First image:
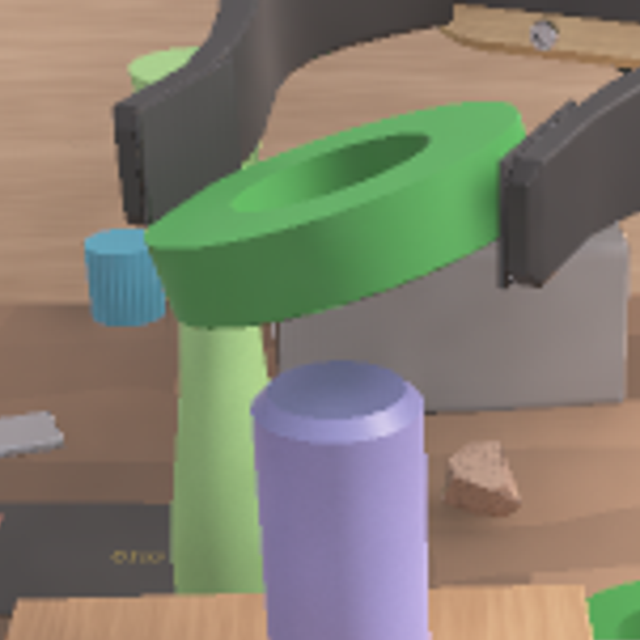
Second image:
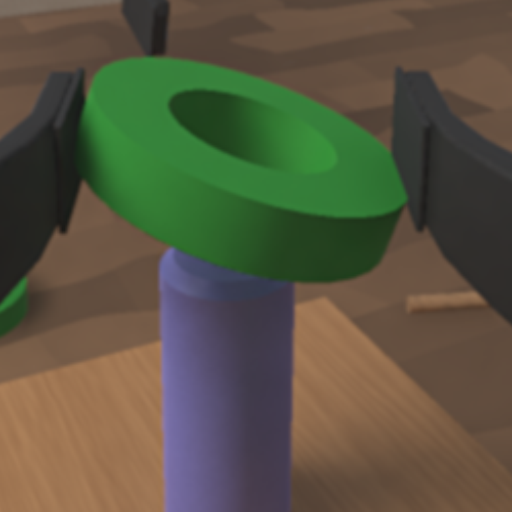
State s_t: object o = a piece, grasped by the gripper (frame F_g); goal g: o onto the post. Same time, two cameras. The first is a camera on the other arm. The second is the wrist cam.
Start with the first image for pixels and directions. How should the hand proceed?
Swing the piece's top 17° right and 8° towards the camera, pivoting on its leading end. Move the piece 3.3 mm left and 7.4 mm towards the camera. Then push it straight on.
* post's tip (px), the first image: [336, 389]
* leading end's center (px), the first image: [358, 250]
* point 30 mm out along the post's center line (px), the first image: [324, 140]
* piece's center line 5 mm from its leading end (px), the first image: [343, 210]
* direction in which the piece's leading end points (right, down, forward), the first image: [0.29, 0.85, 0.44]
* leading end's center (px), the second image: [230, 190]
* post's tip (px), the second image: [227, 253]
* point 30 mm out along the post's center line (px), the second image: [227, 65]
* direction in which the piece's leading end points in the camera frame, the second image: [-0.32, 0.91, 0.27]
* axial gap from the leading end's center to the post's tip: 14.3 mm
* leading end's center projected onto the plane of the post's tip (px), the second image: [230, 281]
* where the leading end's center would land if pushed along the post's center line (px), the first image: [362, 362]
